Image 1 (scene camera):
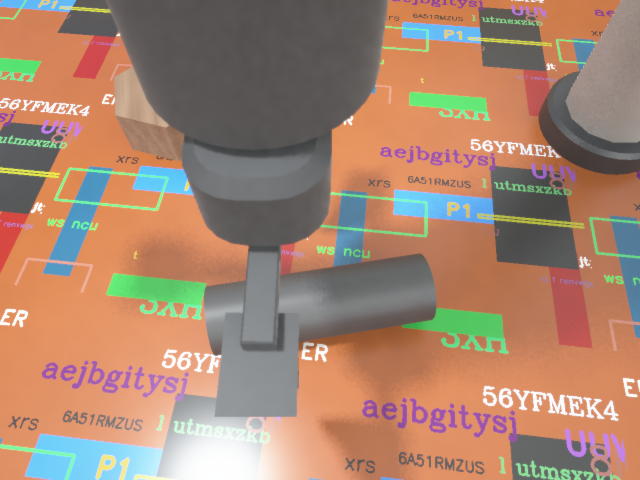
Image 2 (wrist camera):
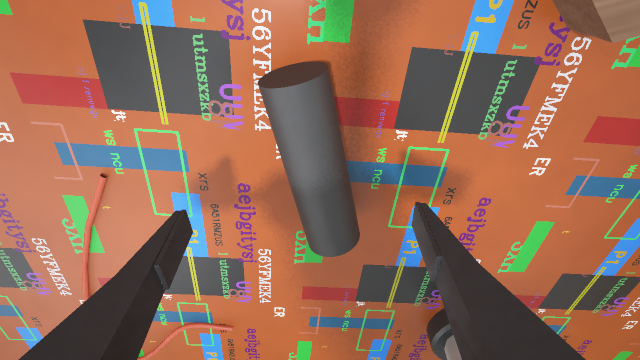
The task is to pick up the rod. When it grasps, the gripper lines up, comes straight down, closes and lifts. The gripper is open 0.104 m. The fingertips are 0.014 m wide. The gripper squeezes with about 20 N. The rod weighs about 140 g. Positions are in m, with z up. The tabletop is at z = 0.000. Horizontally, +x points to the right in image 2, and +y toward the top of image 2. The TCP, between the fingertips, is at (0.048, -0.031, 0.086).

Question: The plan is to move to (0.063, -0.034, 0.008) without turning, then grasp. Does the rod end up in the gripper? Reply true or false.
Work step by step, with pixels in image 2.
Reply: Open fingertips: (248, 146) and (406, 140)
Their height above the table: 0.008 m
Way in: clear.
The fingers overlap it by 0.031 m from their tips.
Width at the pads: 0.040 m
Once gripped, the pads press on it about 5° from head-on.
Weight: about 140 g
Center of mass: (316, 168), 0.012 m horizontally from the middle of where it's gripped
The pads can hold that.
Answer: true

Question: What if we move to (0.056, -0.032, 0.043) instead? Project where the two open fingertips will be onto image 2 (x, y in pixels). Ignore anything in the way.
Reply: (227, 171) and (409, 165)

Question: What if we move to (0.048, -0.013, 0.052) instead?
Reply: (201, 150) and (402, 144)
